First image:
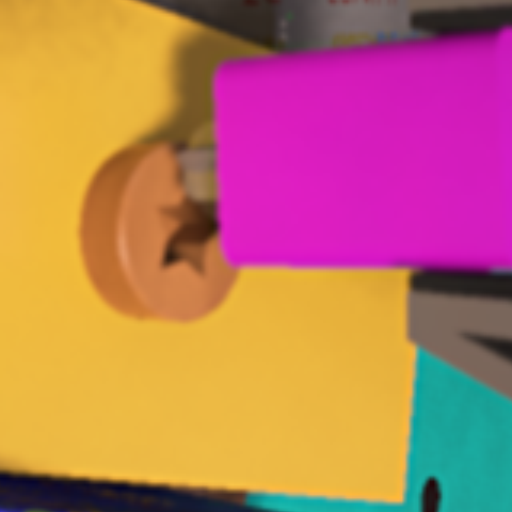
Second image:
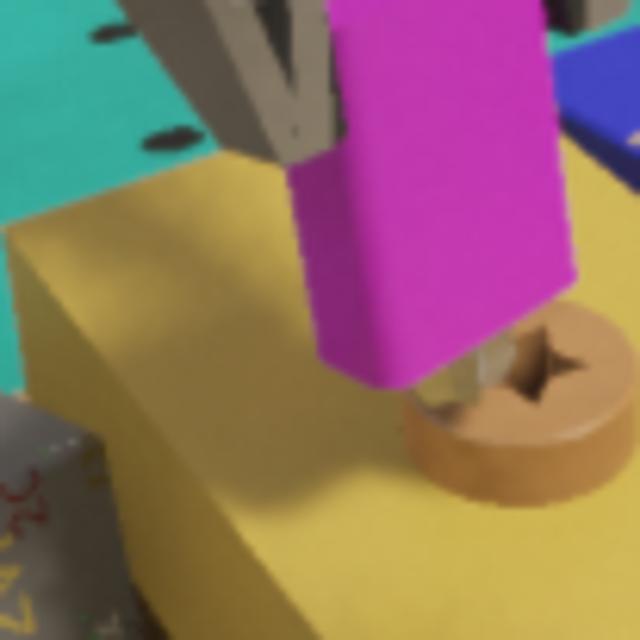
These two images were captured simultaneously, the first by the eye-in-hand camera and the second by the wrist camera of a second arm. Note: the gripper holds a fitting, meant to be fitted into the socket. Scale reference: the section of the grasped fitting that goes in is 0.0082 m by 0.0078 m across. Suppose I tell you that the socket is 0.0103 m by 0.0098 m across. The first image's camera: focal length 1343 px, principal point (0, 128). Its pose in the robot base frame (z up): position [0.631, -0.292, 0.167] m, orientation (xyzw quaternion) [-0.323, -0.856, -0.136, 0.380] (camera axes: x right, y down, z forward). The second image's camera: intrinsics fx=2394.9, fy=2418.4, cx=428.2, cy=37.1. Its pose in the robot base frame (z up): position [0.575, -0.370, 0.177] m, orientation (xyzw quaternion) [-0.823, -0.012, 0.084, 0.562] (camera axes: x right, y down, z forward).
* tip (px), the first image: (194, 165)
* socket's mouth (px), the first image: (187, 231)
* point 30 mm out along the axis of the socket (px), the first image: (445, 235)
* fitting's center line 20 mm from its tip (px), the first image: (375, 156)
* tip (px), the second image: (461, 386)
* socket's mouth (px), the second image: (519, 363)
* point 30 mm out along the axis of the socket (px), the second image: (511, 16)
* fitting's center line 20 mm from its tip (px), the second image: (422, 145)
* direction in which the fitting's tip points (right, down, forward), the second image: [0.14, 0.90, 0.41]
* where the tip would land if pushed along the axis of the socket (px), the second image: (461, 406)
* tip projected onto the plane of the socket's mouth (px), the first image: (181, 166)
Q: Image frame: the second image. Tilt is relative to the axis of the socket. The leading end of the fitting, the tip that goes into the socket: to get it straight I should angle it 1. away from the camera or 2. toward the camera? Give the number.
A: 1
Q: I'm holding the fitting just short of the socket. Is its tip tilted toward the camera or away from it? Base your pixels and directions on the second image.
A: Toward the camera.
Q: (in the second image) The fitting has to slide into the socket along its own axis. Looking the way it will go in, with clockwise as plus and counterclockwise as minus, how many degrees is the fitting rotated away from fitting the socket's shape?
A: -12°
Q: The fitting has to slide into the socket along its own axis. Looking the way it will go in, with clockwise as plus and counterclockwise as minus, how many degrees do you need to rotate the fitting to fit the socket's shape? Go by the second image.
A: +12°
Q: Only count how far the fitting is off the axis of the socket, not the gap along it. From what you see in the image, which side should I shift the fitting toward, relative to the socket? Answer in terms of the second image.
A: The right
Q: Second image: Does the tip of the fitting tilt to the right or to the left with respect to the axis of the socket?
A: right
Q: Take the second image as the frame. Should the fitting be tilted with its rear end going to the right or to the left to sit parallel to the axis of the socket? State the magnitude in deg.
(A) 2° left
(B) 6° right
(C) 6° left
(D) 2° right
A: B
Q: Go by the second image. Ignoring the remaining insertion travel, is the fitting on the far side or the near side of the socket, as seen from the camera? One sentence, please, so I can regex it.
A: It is on the near side.
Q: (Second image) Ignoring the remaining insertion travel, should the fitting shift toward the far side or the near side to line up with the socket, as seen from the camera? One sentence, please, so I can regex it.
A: It should shift toward the far side.
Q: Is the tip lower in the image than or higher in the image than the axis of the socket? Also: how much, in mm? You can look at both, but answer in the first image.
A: 6.6 mm higher
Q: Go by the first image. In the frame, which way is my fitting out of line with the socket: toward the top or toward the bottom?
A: top
